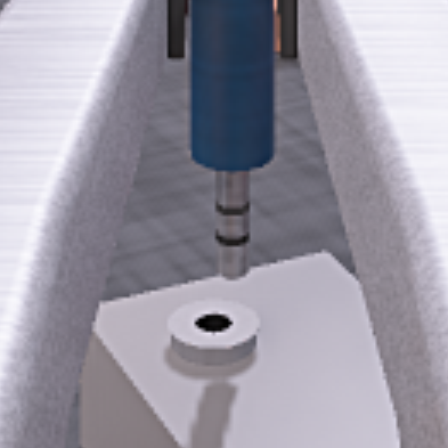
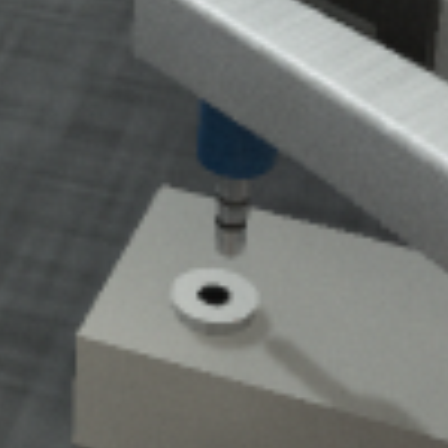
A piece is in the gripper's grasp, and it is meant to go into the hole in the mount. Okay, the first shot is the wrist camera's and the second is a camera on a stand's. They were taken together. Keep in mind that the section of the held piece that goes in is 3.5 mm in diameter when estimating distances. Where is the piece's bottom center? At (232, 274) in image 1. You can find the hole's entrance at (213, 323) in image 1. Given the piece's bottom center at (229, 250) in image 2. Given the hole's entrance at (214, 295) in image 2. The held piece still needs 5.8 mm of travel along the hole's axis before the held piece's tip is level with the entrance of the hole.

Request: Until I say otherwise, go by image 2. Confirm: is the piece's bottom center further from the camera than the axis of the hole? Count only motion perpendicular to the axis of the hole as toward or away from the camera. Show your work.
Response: Image 2: bottom at (229, 250), hole at (214, 295)
Image 1: bottom at (232, 274), hole at (213, 323)
Let g be the gap along the axis, d the offset away from image 2's camera, and s the offset to the right in image 2
s ≈ 1.3 mm
In image 2 it looks 5.5 mm out along the axis: 0.77 g + 0.64 d = 5.5
In image 1 it looks 2.1 mm across the axis (right is positive): 0.78 d + 0.63 s = 2.1
Solving: g = 5.8 mm, d = 1.6 mm
So: Yes

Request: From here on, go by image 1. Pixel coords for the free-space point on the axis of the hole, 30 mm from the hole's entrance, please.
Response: (213, 62)

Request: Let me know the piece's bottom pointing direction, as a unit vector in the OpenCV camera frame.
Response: [0.00, 0.97, 0.23]

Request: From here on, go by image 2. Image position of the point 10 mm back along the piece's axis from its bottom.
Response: (234, 182)

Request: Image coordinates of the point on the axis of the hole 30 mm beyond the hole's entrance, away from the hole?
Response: (229, 90)

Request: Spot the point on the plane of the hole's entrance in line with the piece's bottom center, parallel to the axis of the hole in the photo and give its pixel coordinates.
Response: (226, 288)

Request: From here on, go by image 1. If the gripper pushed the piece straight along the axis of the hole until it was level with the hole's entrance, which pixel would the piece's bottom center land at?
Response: (232, 323)
